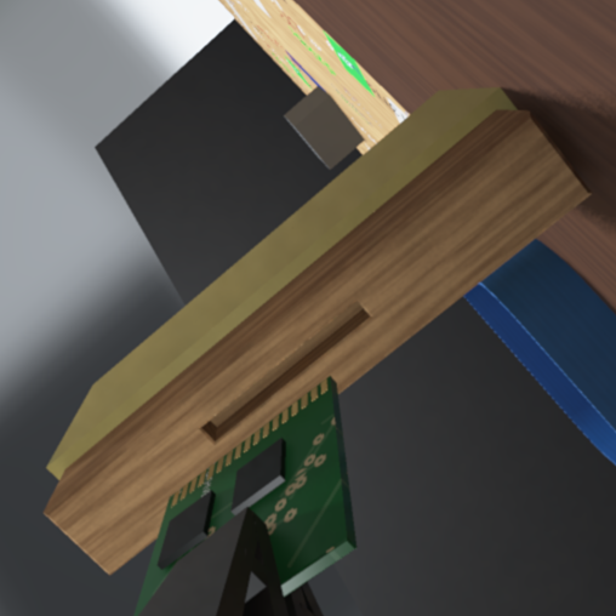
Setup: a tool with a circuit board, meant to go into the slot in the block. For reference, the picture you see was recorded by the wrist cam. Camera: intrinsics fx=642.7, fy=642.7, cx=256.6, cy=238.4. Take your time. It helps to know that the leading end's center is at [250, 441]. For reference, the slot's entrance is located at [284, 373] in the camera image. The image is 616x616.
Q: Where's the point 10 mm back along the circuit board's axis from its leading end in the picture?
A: [245, 478]

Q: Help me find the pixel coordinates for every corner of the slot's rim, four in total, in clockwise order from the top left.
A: [200, 428], [357, 301], [371, 317], [214, 442]

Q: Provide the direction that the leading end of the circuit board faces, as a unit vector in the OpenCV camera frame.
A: [0.06, -0.25, 0.97]

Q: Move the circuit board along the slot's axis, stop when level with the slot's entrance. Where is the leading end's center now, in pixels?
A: [250, 402]

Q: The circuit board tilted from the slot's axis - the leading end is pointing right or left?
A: right

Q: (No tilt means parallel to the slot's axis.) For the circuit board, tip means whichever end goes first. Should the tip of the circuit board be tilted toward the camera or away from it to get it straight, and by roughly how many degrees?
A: Away from the camera, 2°

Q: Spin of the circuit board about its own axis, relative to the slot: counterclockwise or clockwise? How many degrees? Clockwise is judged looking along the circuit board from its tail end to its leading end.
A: 0°

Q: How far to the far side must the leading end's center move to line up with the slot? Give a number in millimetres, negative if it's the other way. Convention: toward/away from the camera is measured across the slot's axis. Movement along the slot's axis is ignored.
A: -5.4

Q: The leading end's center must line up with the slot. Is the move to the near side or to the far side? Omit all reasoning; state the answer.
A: near side

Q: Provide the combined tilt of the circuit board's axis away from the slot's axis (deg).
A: 5
